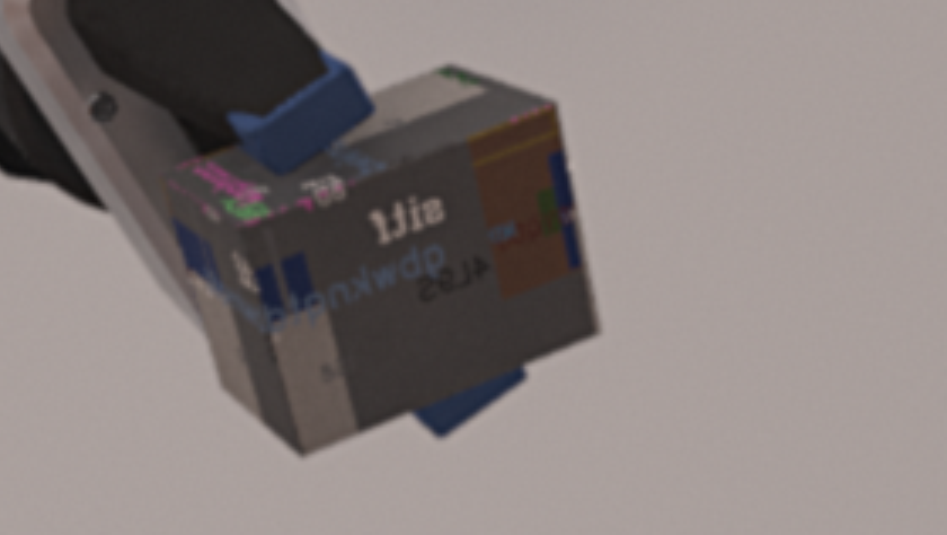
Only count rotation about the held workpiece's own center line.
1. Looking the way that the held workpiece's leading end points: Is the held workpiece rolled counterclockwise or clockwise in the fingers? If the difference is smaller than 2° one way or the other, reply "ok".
Counterclockwise
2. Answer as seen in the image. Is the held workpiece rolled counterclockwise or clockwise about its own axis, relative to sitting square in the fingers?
Clockwise
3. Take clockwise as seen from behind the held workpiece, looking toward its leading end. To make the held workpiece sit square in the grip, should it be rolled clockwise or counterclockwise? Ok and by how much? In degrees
Clockwise, 16°
